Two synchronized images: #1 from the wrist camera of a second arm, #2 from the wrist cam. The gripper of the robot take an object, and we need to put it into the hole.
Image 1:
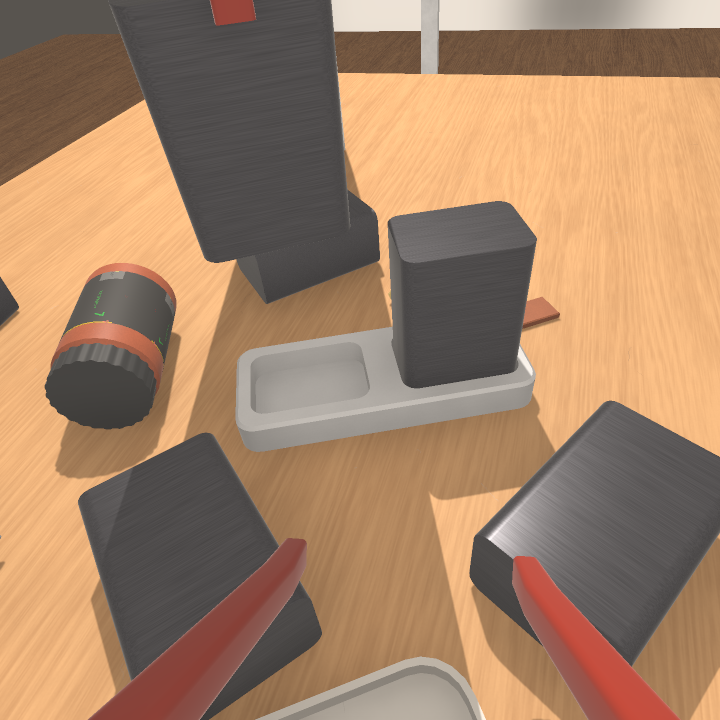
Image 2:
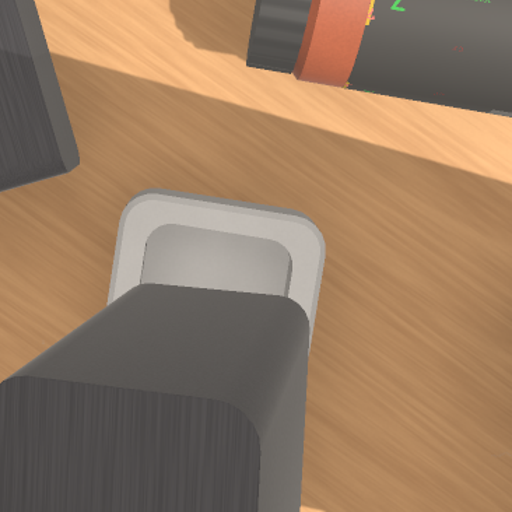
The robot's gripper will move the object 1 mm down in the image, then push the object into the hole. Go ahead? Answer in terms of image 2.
No. Swing the object's tail end 9° right, pivoting on its leading end. Turn it 6° clockwise, as seen from its tail end. Then make that move, and guide it straight in.
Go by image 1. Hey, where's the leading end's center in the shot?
(271, 217)
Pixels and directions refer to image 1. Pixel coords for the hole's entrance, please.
(308, 375)
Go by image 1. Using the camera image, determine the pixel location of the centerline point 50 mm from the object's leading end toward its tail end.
(243, 89)
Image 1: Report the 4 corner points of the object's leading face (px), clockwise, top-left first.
(196, 203), (330, 175), (354, 233), (204, 266)
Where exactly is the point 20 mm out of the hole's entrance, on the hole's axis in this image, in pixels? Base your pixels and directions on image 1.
(302, 346)
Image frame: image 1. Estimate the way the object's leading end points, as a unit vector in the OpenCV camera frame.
[0.05, 0.60, 0.80]
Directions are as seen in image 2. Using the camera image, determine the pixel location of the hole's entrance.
(206, 332)
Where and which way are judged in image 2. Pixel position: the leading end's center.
(207, 423)
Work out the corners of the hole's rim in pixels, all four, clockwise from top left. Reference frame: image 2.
(149, 219), (296, 243), (263, 445), (119, 418)
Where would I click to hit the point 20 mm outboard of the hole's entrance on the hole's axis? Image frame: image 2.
(206, 349)
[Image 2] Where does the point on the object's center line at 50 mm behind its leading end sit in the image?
(158, 505)
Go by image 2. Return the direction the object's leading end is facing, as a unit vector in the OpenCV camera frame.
[0.32, -0.04, 0.95]
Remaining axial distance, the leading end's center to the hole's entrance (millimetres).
88 mm
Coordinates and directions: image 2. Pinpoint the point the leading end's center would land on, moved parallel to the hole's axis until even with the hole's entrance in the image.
(207, 327)
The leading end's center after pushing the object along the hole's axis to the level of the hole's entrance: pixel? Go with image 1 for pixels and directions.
(305, 376)
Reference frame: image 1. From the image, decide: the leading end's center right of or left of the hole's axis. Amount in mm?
Left, 1 mm
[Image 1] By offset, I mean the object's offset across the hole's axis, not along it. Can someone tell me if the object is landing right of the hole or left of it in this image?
It's landing left of it.
